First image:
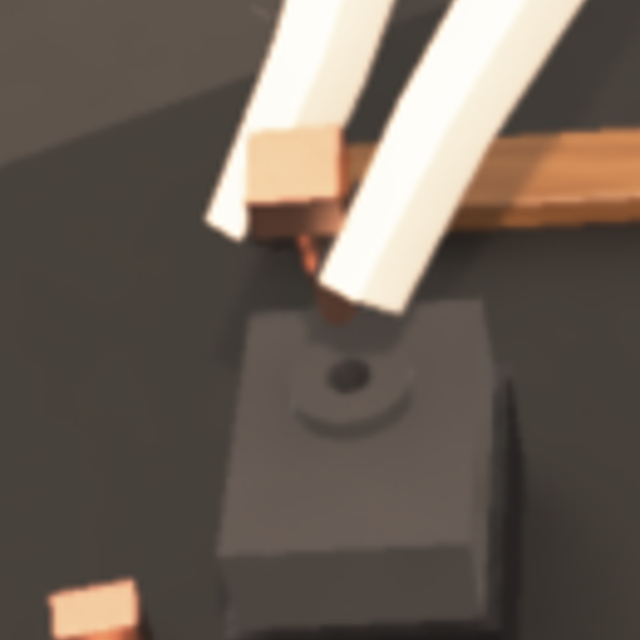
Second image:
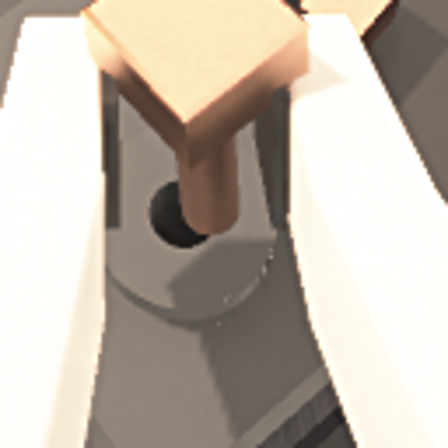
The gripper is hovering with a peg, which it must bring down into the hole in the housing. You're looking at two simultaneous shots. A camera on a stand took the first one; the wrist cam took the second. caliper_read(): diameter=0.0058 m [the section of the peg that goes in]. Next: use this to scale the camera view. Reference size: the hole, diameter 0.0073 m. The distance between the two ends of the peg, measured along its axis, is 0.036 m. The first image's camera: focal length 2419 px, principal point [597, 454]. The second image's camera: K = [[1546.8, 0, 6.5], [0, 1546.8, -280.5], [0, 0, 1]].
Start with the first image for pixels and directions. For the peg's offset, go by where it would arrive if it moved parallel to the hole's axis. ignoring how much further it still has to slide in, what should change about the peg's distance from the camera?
make it closer

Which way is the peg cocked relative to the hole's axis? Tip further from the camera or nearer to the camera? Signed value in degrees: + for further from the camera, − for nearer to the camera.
8

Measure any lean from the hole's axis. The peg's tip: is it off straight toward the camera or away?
Away, by 8°.

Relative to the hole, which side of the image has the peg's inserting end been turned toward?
Right

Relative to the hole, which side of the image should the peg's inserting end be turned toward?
Left

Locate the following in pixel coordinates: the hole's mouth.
[349, 376]

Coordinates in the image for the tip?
[339, 311]

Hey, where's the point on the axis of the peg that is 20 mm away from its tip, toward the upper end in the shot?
[313, 231]

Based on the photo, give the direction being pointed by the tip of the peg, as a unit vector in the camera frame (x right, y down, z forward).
[0.10, 0.54, 0.84]

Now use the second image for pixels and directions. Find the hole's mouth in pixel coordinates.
[183, 213]

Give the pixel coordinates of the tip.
[211, 209]

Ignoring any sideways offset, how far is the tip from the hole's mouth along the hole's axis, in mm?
11 mm

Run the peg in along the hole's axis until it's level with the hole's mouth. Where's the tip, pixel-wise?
[206, 241]

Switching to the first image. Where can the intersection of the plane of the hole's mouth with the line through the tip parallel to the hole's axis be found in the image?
[350, 359]
